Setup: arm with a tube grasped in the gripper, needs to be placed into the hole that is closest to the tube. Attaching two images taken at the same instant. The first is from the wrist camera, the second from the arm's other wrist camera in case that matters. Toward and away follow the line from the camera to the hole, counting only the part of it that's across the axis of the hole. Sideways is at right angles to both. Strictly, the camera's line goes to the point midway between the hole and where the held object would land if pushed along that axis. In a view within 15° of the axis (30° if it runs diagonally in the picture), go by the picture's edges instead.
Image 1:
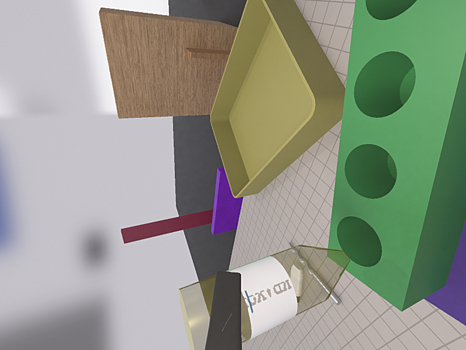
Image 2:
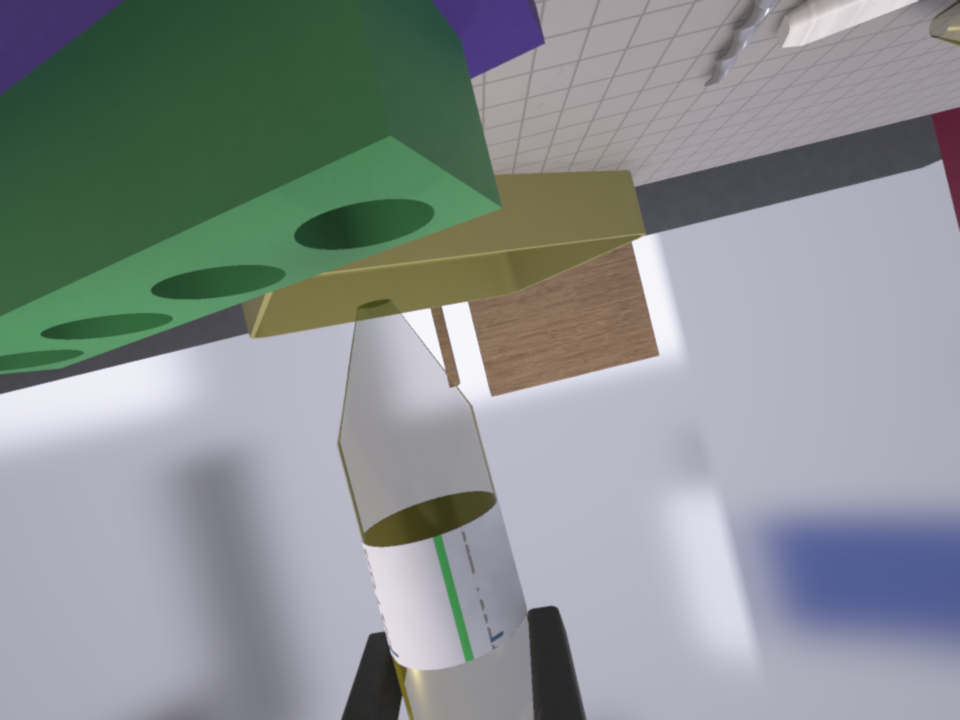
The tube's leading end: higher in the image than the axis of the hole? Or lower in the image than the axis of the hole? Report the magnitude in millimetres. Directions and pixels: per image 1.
lower, 5.0 mm

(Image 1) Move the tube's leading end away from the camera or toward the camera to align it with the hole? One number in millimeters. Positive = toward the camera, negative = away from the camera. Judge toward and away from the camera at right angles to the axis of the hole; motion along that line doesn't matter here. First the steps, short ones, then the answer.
Image 1: leading end at (344, 256), hole at (357, 241)
Image 2: leading end at (374, 304), hole at (366, 227)
Let g be the gap along the axis, d the offset away from image 1's camera, and s the offset downward in image 1
s ≈ 5.0 mm
In image 1 it looks 9.0 mm out along the axis: 0.7 g + 0.71 d - 0.02 s = 9.0
In image 2 it looks -2.0 mm across the axis (right is positive): 0.98 d + 0.22 s = -2.0
Solving: g = 16.2 mm, d = -3.2 mm
Answer: -3.2

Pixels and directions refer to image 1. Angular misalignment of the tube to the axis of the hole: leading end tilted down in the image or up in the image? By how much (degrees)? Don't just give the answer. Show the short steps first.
Leading end at (344, 256)
50 mm back along its center line: (260, 293)
If it were straight, that would be at (259, 289)
The difference has a component of 3.5 px down in the image
At about 2.65 px/mm, that's 3.5 / 2.65 = 1.3 mm
Its back end leans asin(1.3 / 50) = 1° that way, so its leading end points up in the image
Answer: up, 1 degree
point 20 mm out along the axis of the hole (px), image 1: (330, 250)
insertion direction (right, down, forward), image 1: [0.91, -0.14, 0.38]
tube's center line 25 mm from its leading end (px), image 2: (408, 433)
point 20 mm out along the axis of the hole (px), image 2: (390, 324)
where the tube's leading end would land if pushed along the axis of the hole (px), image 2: (353, 220)
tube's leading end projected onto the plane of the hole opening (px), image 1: (366, 248)

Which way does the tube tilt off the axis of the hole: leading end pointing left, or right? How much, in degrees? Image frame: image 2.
left, 1 degree

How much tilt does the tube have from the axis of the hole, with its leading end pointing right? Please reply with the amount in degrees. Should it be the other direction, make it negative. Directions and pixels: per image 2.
-1
